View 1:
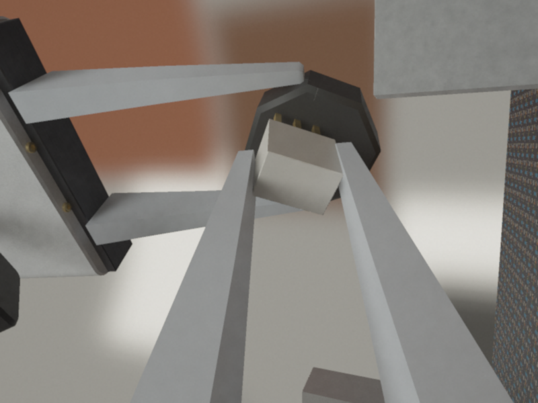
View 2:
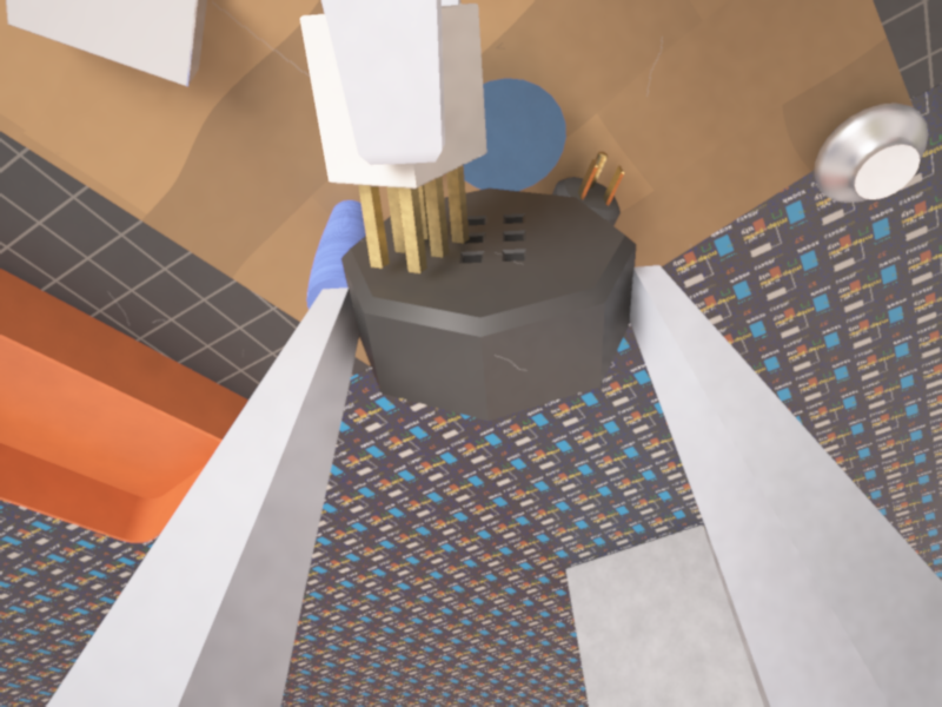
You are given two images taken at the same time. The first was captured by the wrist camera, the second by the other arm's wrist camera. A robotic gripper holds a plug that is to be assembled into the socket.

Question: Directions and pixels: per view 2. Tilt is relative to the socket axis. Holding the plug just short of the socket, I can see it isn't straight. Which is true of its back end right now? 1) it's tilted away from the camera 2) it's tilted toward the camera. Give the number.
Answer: 1

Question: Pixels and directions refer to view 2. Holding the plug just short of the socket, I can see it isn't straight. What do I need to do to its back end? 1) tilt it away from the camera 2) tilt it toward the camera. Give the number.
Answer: 2

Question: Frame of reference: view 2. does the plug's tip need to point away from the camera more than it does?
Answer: yes

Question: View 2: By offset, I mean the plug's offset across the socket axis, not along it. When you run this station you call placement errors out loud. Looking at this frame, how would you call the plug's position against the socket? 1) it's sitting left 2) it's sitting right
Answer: 1

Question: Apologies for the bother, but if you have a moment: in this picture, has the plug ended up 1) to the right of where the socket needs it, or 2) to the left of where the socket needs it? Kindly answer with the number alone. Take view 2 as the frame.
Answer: 2

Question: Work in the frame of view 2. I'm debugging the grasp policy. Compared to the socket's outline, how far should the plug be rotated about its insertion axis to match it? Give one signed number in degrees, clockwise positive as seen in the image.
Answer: -24°

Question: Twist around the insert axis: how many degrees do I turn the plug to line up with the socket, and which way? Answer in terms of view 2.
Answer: 24°, counterclockwise

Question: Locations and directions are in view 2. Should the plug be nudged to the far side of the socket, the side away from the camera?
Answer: Yes

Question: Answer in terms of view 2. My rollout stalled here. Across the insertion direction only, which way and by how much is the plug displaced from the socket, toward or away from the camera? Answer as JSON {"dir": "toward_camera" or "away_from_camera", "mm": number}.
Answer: {"dir": "toward_camera", "mm": 6.5}

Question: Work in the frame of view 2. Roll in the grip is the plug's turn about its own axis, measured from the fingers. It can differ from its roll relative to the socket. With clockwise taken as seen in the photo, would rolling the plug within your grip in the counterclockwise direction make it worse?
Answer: No

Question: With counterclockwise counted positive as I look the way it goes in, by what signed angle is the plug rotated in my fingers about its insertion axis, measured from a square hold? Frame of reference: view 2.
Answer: -24°
